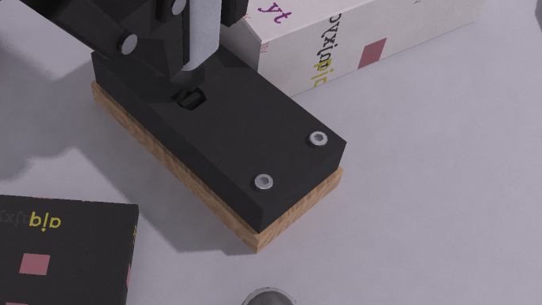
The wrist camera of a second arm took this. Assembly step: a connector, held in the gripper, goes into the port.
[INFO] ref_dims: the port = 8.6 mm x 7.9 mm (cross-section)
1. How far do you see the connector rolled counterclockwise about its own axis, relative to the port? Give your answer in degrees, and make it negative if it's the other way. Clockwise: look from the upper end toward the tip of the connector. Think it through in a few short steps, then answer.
Across its tip, its midline runs from (178, 74) to (198, 86)
Matched to the port, that would run from (180, 73) to (197, 87)
So it's rolled about 7° counterclockwise
Answer: 7

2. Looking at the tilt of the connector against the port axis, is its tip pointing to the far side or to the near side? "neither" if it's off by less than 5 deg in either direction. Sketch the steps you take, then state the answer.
If it were straight, the connector would be seen about 42° from end-on
It's seen about 42° from end-on
Its upper end leans 42 - 42 = 0°
Answer: neither

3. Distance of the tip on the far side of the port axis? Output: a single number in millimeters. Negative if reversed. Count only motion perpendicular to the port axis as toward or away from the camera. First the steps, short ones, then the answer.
Tip at (188, 80), port at (190, 97)
Gap along the axis ≈ 4.4 mm
Pushed straight in, it lands at (188, 90)
Its miss has a component of 6.7 px to the far side
Scale that way ≈ 2.65 px/mm
Offset = 6.7 / 2.65 = 2.5 mm
Answer: 2.5
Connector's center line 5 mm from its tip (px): (188, 68)
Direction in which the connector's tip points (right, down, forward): [0.02, 0.55, 0.84]
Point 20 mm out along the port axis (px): (189, 47)
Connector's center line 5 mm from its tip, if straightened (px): (188, 68)
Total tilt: 1 deg
